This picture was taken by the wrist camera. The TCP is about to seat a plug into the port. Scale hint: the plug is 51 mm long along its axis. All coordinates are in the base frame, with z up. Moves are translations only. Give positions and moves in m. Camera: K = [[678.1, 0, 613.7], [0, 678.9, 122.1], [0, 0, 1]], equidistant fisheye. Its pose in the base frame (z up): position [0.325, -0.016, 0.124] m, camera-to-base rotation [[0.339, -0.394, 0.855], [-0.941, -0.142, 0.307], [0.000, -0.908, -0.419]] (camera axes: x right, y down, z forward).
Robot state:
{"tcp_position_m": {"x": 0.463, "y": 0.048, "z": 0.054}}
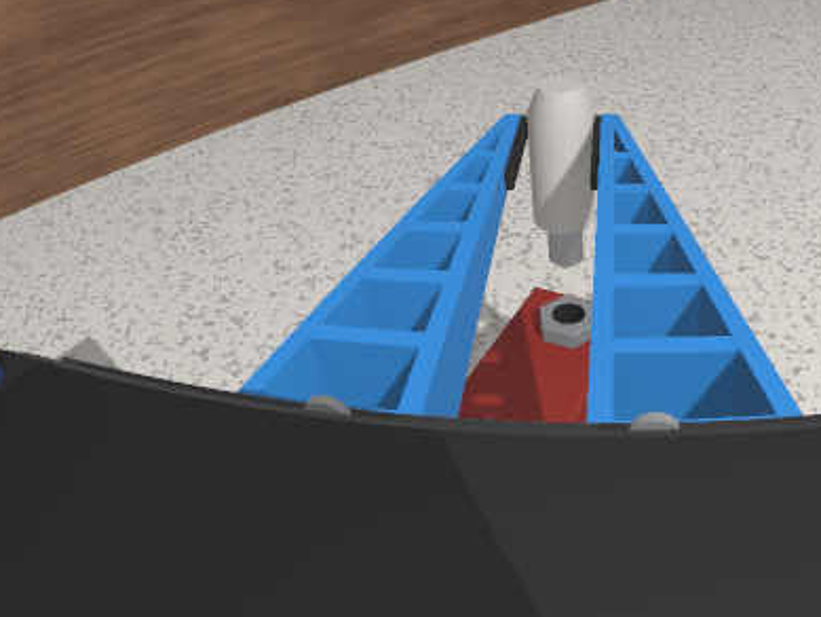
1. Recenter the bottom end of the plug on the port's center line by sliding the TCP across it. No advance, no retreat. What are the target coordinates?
{"x": 0.463, "y": 0.048, "z": 0.054}
